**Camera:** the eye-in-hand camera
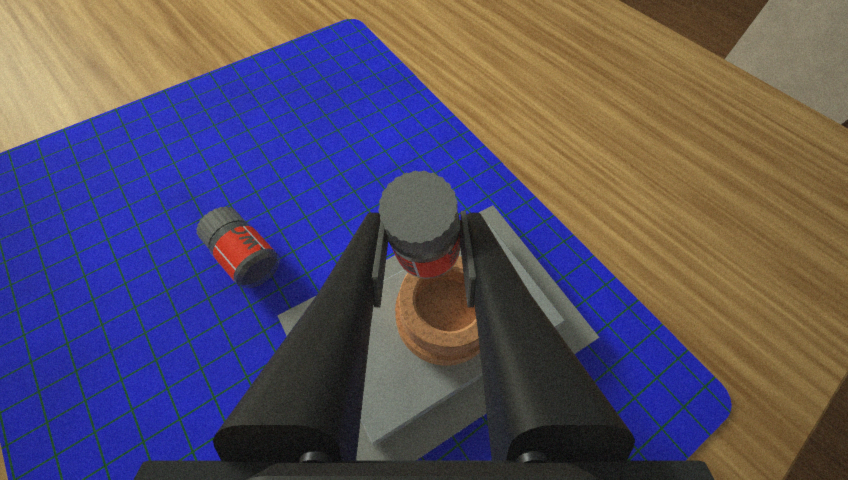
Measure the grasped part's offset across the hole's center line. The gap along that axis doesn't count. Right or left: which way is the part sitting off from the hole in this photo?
left
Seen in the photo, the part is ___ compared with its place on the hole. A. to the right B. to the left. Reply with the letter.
B
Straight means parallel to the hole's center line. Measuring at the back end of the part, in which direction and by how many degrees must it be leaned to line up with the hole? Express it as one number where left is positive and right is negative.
-5°
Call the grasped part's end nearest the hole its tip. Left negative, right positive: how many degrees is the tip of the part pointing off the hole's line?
5°
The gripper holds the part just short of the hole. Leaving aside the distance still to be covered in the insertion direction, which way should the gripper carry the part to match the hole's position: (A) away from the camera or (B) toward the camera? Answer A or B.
B
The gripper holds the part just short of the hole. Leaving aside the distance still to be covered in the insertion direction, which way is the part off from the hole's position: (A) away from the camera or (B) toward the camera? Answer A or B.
A
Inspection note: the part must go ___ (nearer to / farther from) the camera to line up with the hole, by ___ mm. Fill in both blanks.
Nearer to, 8.4 mm
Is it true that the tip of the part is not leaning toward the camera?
Yes
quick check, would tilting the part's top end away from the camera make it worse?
no
